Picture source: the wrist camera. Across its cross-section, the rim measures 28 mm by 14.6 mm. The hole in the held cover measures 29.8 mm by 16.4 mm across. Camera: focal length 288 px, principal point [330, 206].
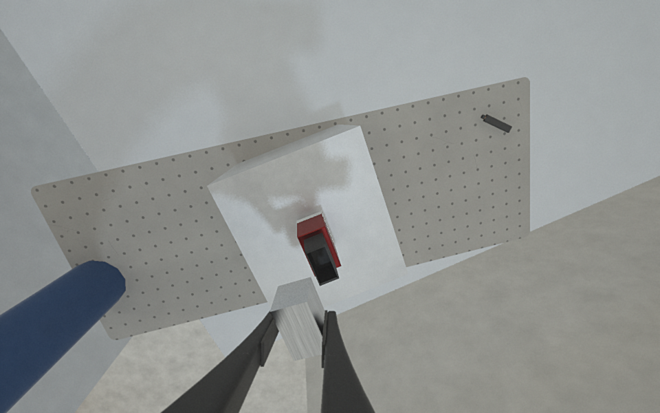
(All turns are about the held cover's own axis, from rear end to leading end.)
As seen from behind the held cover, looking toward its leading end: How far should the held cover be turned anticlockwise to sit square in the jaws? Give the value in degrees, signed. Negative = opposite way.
-18.9

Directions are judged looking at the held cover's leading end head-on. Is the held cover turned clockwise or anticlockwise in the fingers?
clockwise

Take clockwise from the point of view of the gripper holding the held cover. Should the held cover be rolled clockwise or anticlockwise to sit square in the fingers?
clockwise
